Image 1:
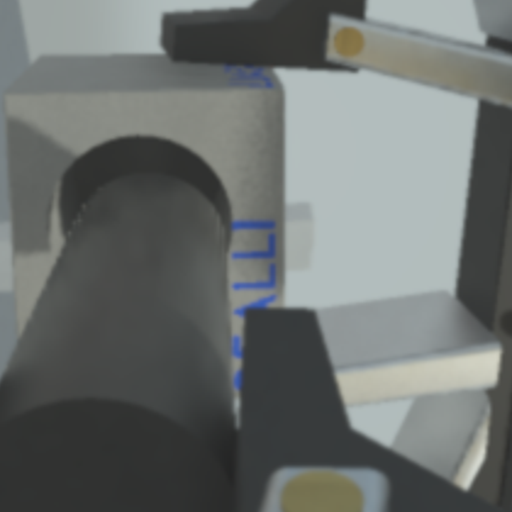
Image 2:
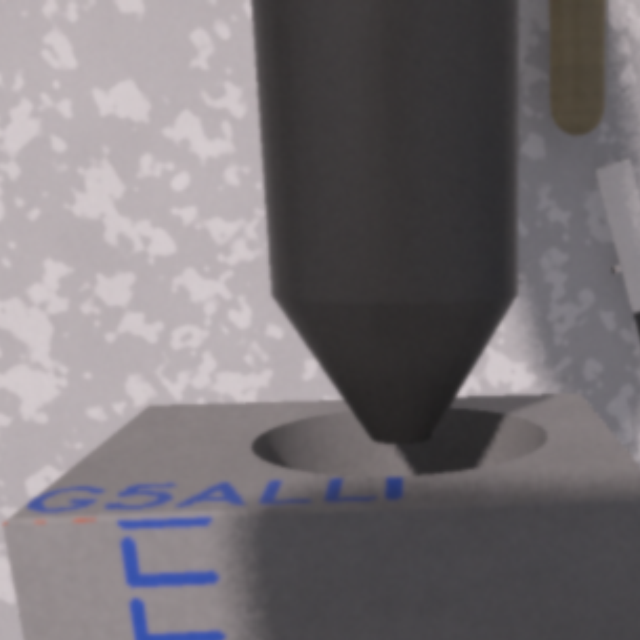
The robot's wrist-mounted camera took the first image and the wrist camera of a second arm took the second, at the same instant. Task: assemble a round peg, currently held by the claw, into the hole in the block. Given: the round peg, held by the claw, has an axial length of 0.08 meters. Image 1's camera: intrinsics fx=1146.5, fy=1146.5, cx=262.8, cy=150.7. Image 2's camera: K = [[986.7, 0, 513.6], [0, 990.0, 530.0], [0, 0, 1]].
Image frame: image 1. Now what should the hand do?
It's lined up and straight, so slide it straight in.
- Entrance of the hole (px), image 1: (140, 225)
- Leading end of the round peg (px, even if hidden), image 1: (152, 225)
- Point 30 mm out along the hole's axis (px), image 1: (131, 300)
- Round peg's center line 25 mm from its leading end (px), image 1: (141, 282)
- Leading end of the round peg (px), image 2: (401, 438)
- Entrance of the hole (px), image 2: (401, 437)
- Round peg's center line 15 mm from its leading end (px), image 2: (395, 248)
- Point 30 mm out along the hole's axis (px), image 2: (382, 40)
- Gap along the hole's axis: 0.3 mm
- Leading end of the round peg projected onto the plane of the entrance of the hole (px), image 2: (401, 441)
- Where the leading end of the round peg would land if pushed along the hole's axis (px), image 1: (152, 225)
